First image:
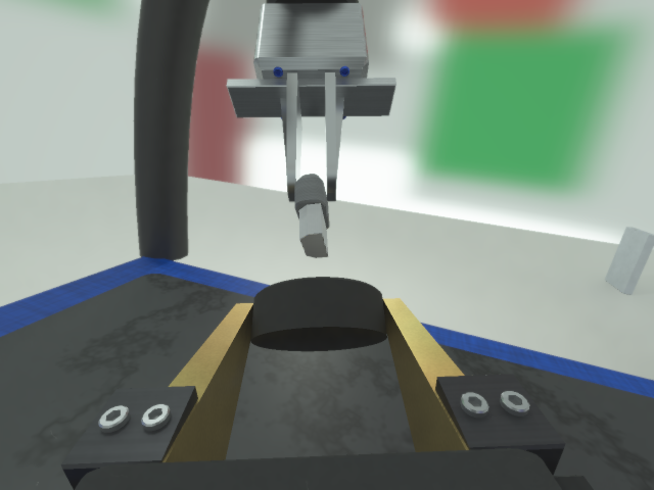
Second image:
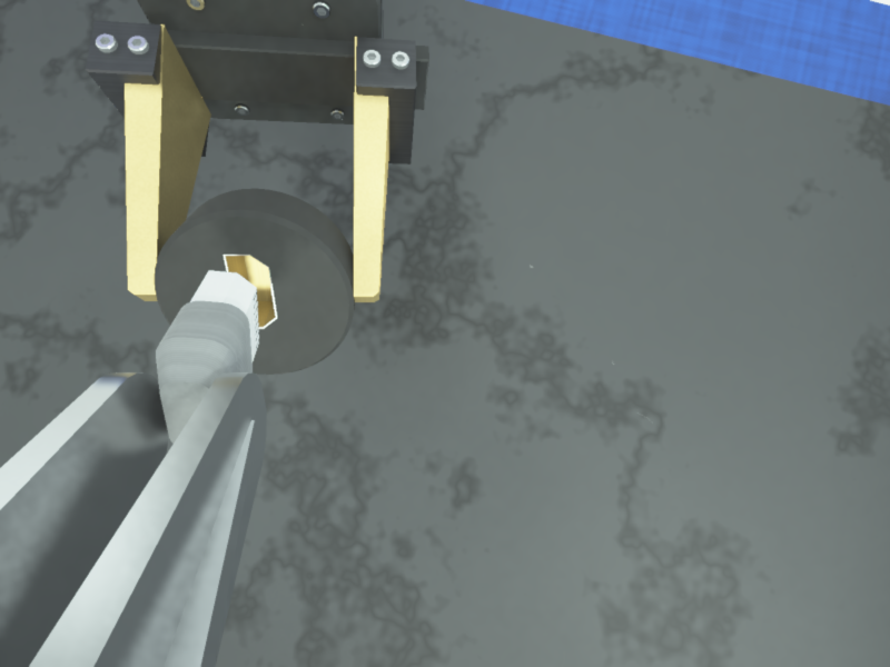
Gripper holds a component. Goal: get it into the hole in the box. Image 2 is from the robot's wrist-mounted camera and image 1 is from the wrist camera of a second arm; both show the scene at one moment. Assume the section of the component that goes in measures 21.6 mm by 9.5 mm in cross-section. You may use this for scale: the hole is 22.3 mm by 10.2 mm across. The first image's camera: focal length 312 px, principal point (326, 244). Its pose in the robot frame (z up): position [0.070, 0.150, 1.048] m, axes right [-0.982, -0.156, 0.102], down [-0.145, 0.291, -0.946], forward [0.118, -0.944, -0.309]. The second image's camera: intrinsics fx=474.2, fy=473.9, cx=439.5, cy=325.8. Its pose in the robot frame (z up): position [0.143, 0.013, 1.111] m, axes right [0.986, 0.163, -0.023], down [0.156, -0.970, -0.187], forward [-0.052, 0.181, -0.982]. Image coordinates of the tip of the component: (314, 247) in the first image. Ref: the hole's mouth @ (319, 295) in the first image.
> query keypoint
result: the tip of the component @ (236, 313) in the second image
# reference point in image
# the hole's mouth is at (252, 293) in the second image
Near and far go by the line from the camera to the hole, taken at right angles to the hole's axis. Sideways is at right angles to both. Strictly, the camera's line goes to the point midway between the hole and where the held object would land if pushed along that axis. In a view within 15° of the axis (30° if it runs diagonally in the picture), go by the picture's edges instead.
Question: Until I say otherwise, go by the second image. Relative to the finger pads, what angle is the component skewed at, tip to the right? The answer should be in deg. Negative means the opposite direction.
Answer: -2
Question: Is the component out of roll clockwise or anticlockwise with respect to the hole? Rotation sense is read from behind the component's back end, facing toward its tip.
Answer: clockwise
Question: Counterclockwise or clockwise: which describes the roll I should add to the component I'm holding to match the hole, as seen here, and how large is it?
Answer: Counterclockwise, 6°.
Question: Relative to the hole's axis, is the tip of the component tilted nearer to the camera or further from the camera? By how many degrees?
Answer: nearer, 1°
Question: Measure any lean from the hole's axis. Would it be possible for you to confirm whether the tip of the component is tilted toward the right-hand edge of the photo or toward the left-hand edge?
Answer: It is tilted toward the left-hand edge.
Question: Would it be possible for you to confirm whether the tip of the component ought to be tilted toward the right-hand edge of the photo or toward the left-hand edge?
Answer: It ought to be tilted toward the right-hand edge.
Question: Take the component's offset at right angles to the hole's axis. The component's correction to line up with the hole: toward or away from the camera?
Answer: Away
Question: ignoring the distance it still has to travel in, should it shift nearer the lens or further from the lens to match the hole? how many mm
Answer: further from the lens, 6.0 mm
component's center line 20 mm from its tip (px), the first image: (312, 207)
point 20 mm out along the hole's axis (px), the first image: (318, 251)
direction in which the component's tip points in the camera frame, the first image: [0.05, 0.88, -0.47]
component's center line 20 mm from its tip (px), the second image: (211, 370)
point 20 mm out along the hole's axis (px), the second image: (232, 336)
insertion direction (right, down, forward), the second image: [-0.09, -0.56, 0.82]
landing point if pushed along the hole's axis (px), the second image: (255, 273)
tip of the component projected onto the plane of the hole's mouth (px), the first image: (315, 291)
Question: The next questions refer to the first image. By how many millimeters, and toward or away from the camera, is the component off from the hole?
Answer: 5.9 mm toward the camera.
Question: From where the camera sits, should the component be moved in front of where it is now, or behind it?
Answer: behind
